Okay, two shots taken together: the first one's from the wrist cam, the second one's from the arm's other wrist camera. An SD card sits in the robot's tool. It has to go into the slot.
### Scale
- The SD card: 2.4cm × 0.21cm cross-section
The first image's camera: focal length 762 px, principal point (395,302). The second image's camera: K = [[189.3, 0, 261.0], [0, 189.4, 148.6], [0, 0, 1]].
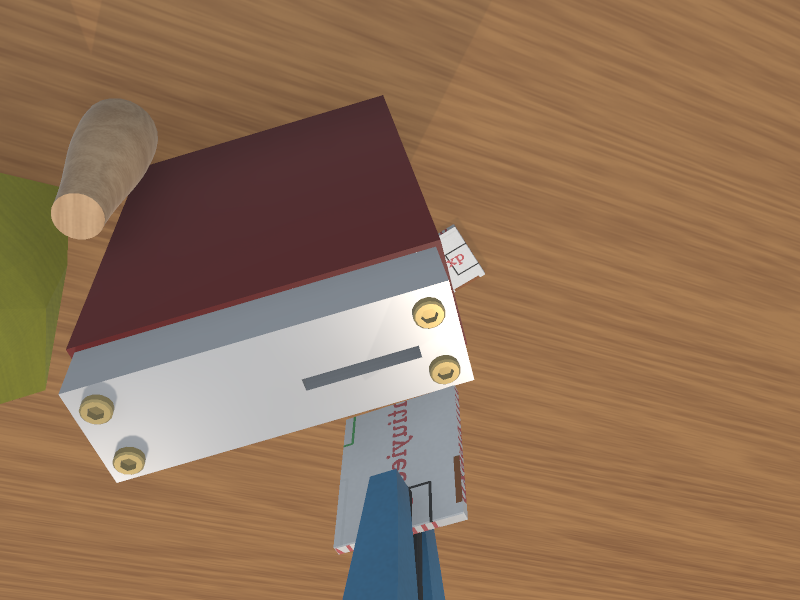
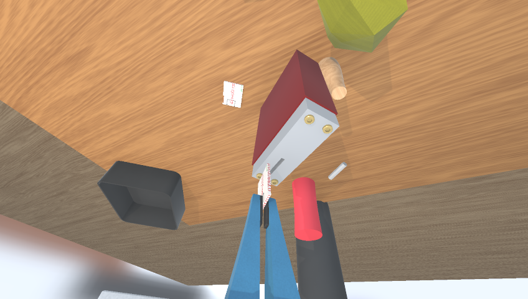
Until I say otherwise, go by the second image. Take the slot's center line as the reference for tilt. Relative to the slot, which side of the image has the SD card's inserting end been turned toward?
Left
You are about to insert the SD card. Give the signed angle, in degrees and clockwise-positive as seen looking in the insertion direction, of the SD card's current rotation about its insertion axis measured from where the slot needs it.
-10°
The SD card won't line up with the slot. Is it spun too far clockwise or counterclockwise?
It's spun 10° too far counterclockwise.
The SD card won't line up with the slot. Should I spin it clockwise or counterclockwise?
Spin it 10° clockwise.
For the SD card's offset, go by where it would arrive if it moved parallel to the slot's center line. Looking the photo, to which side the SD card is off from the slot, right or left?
Left
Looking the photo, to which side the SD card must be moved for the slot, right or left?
Right
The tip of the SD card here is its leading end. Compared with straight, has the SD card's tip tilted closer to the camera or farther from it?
Farther from the camera.
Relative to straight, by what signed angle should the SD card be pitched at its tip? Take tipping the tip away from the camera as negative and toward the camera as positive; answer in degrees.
+8°
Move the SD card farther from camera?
No
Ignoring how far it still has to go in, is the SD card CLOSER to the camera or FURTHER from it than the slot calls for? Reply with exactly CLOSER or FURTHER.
FURTHER
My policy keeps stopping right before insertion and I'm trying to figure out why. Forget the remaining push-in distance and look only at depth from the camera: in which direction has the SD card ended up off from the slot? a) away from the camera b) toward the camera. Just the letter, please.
a
